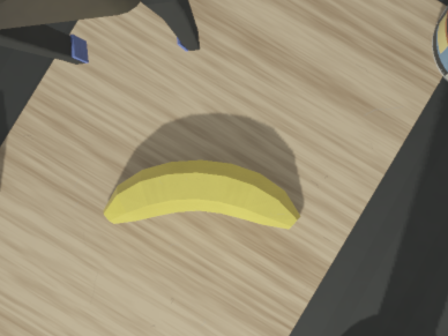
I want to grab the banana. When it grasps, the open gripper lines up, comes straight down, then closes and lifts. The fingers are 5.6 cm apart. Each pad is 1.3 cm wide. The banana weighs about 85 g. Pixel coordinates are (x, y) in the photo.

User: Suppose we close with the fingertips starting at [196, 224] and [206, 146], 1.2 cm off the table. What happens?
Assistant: It's held firmly, and lifts cleanly.
